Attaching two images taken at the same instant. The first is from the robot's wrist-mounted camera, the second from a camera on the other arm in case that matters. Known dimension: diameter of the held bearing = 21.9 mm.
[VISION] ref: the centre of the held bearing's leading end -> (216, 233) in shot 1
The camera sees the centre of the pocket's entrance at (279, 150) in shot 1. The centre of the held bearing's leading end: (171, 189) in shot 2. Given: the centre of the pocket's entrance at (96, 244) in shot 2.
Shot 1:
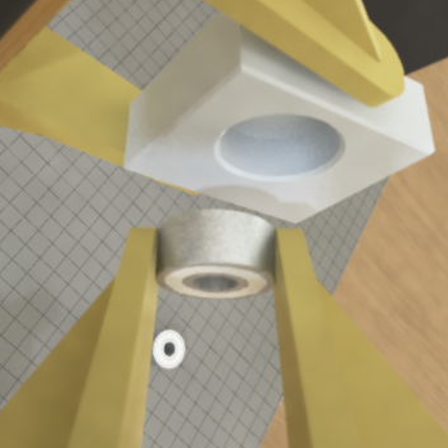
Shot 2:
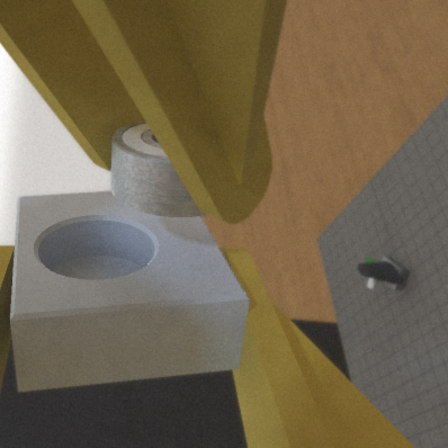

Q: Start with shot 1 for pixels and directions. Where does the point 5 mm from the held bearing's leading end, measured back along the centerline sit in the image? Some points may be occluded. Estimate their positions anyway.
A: (215, 258)

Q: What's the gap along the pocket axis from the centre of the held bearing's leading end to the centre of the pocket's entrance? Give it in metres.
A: 0.013 m

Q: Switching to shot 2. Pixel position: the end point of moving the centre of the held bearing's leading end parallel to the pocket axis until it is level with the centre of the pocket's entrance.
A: (168, 251)

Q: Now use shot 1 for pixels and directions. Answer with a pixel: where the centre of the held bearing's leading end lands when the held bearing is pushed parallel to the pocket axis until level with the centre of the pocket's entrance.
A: (217, 171)

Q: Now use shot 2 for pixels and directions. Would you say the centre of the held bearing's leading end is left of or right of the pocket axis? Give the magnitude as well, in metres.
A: right, 0.014 m

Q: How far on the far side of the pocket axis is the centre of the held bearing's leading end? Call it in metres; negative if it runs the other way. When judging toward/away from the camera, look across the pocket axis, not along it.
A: -0.003

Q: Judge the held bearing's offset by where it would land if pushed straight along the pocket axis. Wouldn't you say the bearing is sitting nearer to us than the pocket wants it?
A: Yes

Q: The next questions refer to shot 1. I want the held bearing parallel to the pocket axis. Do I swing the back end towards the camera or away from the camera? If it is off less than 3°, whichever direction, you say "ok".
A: ok

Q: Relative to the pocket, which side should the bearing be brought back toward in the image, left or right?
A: Right

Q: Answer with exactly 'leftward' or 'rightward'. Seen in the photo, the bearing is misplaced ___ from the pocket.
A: leftward
